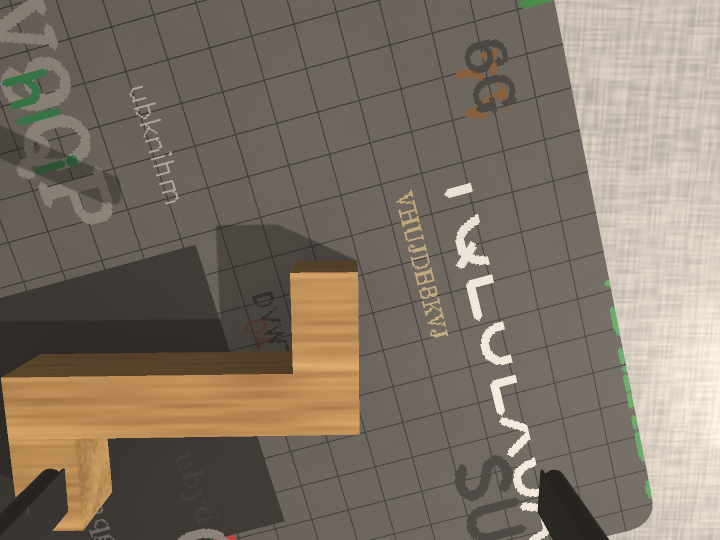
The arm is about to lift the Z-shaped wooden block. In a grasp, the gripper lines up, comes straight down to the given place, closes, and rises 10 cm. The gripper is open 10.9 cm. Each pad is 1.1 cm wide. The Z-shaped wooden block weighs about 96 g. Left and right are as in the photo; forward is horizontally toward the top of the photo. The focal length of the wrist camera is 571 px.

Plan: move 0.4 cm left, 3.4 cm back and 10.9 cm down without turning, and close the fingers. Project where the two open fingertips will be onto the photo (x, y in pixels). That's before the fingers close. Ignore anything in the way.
[189, 421] and [442, 422]

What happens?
A finger hits the Z-shaped wooden block on the way in.
